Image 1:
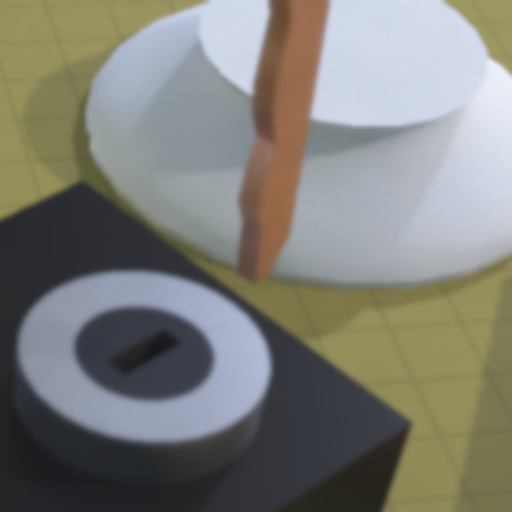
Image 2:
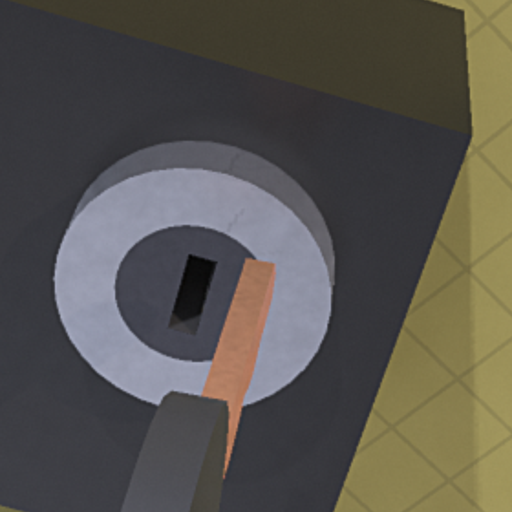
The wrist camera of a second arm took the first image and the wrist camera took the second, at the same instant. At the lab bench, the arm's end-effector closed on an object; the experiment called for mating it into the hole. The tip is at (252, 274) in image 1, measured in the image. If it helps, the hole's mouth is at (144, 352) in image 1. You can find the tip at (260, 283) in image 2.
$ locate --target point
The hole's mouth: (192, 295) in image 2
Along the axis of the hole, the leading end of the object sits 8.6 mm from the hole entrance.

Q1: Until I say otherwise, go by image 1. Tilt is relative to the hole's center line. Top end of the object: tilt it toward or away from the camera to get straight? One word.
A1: toward

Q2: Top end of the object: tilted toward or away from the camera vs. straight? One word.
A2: away

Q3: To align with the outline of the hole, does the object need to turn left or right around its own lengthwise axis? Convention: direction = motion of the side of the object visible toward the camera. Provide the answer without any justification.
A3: Left

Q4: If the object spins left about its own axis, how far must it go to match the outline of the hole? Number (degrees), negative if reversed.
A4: 8.0

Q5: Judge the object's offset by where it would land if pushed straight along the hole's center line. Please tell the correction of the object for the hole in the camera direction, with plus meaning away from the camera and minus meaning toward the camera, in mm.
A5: -3 mm

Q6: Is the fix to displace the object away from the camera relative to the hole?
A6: No

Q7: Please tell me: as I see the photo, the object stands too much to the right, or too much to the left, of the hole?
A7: Too much to the right

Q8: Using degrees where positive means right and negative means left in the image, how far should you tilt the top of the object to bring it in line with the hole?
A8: 2.4°

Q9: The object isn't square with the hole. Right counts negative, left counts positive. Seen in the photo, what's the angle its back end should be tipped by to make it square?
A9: -2.4°
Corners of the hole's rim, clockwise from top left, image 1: (105, 361), (164, 329), (182, 343), (123, 376)
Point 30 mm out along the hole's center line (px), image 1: (189, 70)
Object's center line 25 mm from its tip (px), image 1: (293, 18)
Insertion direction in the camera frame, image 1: [-0.06, 0.66, 0.75]
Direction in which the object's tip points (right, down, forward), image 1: [-0.02, 0.69, 0.72]
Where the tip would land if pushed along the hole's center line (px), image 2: (269, 232)
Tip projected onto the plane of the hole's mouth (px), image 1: (237, 346)

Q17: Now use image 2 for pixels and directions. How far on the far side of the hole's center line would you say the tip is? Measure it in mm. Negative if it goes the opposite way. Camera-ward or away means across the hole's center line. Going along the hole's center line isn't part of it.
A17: -7
